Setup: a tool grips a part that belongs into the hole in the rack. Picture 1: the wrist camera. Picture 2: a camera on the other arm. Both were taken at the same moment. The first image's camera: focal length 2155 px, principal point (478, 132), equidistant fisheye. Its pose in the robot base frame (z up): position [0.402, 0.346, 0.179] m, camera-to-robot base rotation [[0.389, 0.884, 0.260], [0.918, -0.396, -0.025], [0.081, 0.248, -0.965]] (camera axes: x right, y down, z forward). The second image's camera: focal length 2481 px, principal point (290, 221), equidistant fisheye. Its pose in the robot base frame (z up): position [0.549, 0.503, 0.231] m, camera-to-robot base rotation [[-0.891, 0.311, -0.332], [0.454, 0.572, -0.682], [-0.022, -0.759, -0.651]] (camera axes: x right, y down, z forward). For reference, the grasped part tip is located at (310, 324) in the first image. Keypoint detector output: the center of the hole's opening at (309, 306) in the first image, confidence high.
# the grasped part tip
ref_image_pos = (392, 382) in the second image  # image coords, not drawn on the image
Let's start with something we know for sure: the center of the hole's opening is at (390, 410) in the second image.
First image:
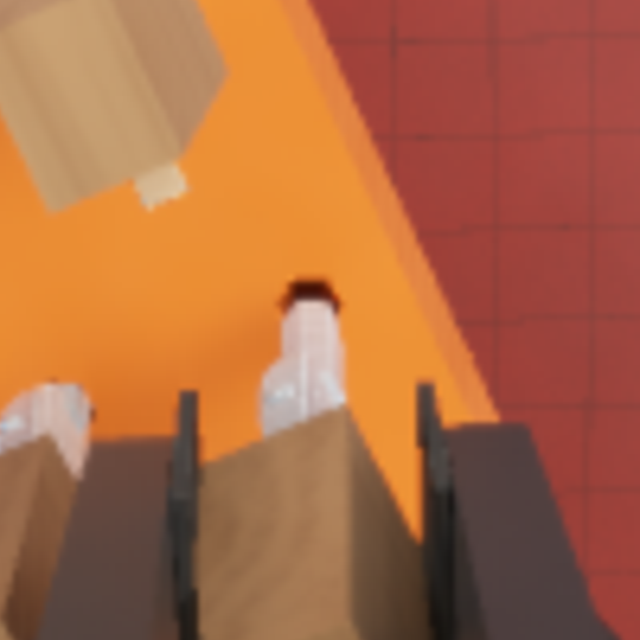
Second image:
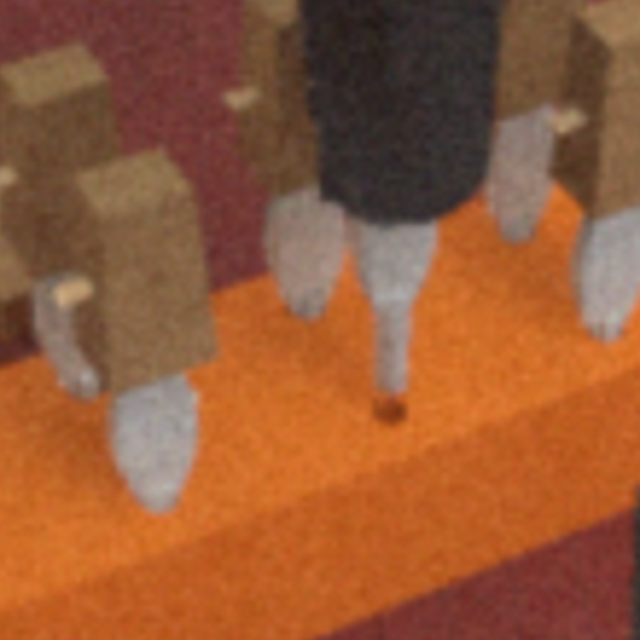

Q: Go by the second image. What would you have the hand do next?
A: It's lined up and straight, so push it straight in.
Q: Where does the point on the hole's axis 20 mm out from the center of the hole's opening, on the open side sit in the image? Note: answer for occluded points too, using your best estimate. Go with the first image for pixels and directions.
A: (310, 404)
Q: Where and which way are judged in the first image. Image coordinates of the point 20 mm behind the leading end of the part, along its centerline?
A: (313, 428)
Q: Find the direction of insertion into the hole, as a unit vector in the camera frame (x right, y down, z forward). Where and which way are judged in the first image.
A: [-0.08, -0.25, 0.97]
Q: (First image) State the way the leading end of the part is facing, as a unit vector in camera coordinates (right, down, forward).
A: [-0.08, -0.25, 0.97]
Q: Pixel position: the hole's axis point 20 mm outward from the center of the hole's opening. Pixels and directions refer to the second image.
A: (390, 284)
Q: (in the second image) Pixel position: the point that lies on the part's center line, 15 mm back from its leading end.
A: (392, 287)
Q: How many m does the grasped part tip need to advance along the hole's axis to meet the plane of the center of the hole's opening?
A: 0.0047 m
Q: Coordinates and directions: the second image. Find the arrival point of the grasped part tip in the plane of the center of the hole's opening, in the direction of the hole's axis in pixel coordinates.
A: (391, 411)
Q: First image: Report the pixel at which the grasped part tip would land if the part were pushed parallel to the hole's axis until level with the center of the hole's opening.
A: (310, 303)
